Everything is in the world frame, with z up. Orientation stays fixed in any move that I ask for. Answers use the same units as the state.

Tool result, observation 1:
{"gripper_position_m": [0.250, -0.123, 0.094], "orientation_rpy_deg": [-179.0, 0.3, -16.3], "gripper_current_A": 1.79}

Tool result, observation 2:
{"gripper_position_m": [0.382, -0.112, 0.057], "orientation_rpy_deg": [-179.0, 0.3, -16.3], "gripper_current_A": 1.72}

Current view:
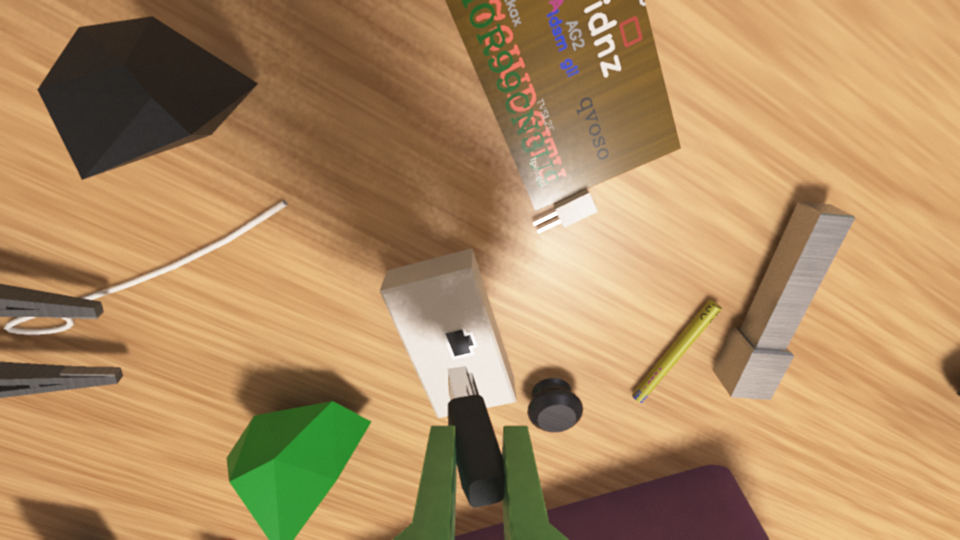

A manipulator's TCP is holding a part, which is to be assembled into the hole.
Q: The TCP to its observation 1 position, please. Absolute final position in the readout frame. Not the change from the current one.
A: [0.250, -0.123, 0.094]

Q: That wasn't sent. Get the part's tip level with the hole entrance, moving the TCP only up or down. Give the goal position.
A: [0.382, -0.112, 0.037]

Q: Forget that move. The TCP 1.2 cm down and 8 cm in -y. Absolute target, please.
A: [0.382, -0.192, 0.045]
